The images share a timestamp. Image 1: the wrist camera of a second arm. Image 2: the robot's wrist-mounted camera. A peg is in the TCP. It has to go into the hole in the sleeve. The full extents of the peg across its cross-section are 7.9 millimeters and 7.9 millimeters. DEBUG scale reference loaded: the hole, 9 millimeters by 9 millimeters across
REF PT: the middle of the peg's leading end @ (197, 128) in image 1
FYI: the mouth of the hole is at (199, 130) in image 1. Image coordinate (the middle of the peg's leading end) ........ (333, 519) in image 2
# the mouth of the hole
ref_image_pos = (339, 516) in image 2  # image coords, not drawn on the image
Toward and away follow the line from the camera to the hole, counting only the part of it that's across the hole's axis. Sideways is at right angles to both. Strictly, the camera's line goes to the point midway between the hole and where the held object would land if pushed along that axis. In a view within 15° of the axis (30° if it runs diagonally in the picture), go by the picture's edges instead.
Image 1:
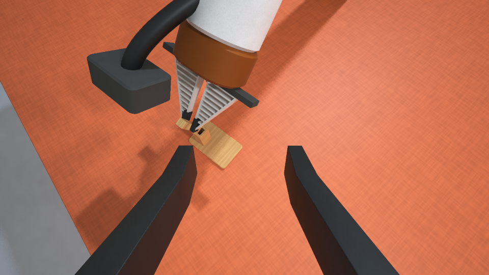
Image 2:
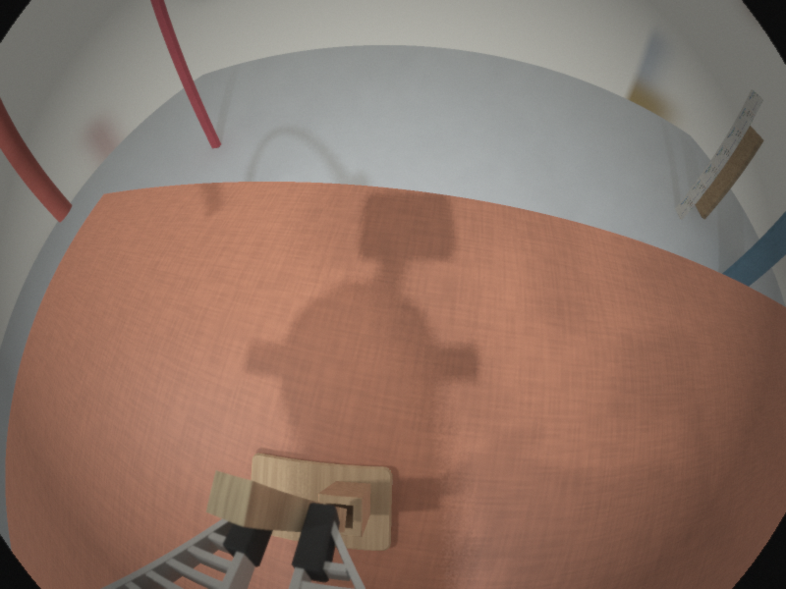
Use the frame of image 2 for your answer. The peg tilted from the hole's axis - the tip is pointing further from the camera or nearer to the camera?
further
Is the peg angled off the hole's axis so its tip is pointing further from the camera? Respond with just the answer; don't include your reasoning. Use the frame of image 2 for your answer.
yes
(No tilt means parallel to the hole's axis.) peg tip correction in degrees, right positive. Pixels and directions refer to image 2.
-16
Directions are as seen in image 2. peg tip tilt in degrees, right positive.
16
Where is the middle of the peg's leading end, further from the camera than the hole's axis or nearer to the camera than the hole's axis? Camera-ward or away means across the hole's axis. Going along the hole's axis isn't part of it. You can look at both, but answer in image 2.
nearer
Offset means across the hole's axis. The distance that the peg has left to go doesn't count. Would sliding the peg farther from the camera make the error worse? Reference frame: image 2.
No
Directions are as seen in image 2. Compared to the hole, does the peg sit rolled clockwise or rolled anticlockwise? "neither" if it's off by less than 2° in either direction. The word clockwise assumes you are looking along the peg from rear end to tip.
neither
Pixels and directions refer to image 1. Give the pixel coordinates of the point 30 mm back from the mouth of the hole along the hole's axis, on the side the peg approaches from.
(194, 119)
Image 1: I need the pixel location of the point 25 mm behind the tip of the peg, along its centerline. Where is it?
(190, 125)
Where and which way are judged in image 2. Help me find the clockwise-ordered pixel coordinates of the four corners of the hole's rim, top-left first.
(326, 503), (353, 505), (352, 528), (326, 525)
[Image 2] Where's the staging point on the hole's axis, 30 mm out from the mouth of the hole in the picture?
(315, 546)
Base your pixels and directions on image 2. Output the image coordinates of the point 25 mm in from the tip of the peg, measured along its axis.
(298, 514)
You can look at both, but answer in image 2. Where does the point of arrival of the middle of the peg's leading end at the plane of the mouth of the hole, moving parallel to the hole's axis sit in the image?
(339, 511)
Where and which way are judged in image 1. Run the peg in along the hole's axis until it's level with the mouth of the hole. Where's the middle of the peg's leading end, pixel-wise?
(198, 131)
